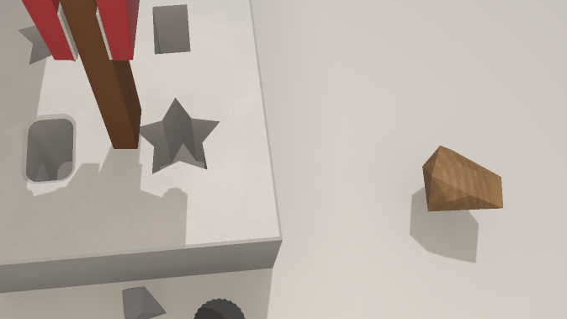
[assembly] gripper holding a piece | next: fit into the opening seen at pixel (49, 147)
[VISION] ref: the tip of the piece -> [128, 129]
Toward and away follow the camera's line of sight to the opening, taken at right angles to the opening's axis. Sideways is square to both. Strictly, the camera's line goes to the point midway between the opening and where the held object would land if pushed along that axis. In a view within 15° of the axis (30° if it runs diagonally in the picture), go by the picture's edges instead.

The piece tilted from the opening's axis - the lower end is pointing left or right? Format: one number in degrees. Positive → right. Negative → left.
-2.4
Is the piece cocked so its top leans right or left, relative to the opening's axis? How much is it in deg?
right, 2.4 deg
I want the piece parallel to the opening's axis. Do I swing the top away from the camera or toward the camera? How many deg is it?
toward, 5.6 deg
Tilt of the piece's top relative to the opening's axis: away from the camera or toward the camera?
away
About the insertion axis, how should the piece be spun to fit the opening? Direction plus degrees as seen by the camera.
CCW 5.4°
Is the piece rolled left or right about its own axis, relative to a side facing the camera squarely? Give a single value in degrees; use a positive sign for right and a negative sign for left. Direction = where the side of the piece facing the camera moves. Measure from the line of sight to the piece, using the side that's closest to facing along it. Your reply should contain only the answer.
-19.3
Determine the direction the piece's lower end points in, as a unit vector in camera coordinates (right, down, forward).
[0.00, 0.50, 0.87]
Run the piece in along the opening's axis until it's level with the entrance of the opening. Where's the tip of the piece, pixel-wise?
[131, 138]
